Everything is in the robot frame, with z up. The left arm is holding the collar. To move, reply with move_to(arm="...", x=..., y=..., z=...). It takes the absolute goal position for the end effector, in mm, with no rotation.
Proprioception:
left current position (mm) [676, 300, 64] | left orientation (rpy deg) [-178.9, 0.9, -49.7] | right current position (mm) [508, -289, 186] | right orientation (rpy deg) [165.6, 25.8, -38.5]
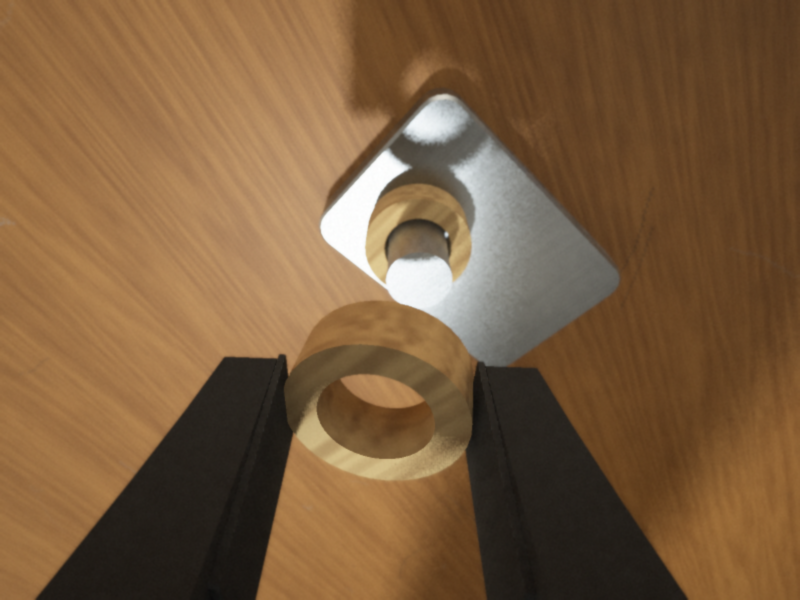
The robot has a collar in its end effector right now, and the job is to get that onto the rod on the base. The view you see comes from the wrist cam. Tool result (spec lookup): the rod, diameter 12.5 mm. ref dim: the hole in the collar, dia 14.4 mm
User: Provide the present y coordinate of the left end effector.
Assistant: 300
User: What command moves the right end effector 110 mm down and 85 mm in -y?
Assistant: move_to(arm="right", x=508, y=-374, z=76)
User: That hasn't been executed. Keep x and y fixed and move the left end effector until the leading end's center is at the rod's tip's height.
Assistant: move_to(arm="left", x=676, y=300, z=35)
